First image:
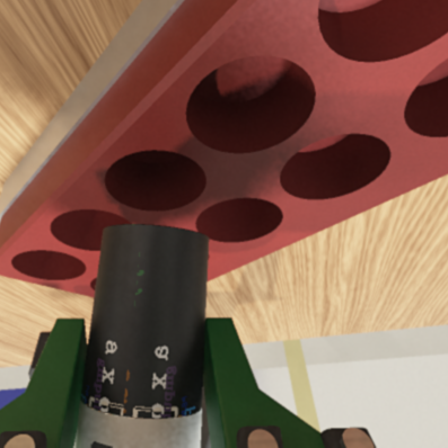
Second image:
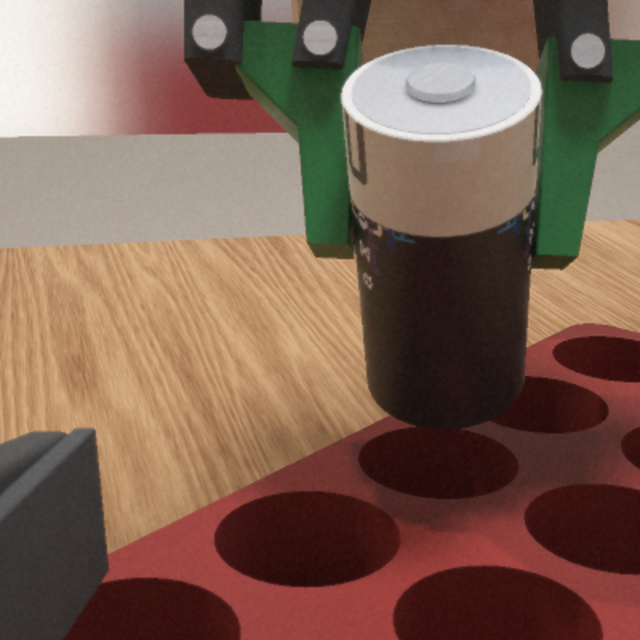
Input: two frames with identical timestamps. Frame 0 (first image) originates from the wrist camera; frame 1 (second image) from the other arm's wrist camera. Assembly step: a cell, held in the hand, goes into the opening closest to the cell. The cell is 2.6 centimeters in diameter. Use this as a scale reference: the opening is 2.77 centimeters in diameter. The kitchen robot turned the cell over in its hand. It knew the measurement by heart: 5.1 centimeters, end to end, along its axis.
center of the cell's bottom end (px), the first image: (156, 234)
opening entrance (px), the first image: (155, 184)
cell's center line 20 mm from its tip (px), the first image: (148, 320)
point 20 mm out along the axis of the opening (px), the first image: (155, 250)
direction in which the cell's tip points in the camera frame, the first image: [0.08, -0.95, 0.32]
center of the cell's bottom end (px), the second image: (445, 376)
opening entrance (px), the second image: (438, 460)
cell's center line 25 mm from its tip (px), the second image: (443, 249)
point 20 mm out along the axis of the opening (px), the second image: (445, 351)
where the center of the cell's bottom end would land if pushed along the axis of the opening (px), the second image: (439, 460)
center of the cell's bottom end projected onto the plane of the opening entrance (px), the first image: (156, 183)

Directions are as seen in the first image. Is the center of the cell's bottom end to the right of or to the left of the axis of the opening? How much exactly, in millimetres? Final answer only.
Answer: 0.2 mm right

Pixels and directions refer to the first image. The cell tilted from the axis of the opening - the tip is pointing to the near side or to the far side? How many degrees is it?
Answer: 19.5 degrees to the near side

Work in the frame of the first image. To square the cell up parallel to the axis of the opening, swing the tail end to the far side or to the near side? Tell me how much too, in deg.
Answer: 19.5 degrees to the near side

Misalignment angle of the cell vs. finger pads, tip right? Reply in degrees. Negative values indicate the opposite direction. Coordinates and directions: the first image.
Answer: 4.3

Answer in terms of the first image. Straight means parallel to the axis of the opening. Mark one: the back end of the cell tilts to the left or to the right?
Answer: left

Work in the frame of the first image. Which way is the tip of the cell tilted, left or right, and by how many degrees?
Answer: Right, 4.8 degrees

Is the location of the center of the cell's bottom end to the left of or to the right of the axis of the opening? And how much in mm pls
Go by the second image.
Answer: 0.2 mm right
